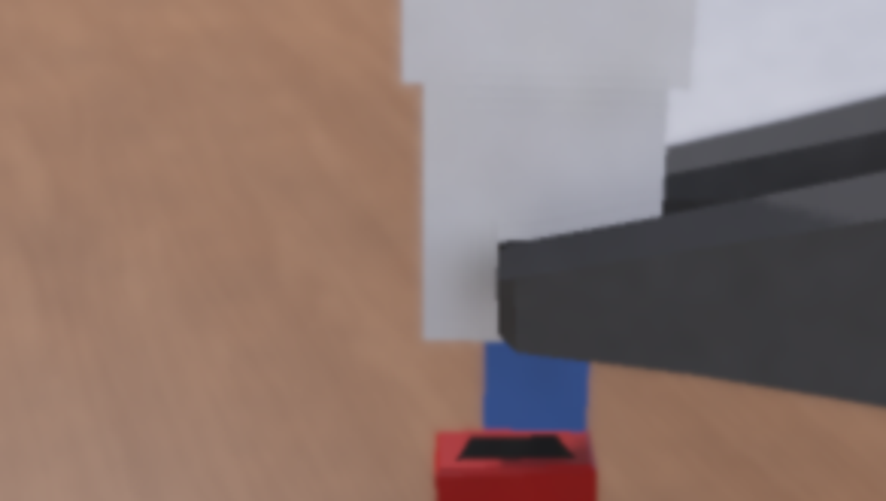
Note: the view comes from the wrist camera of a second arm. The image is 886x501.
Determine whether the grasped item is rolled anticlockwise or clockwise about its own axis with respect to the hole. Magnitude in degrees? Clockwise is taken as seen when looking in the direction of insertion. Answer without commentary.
Clockwise, 3 deg
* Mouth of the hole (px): (514, 447)
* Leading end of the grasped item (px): (534, 421)
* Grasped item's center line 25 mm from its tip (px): (547, 33)
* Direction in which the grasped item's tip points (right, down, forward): [-0.02, 0.90, 0.43]
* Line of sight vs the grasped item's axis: 63 deg
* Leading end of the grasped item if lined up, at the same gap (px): (514, 421)
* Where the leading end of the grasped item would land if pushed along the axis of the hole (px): (534, 447)
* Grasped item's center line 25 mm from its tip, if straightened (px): (533, 30)
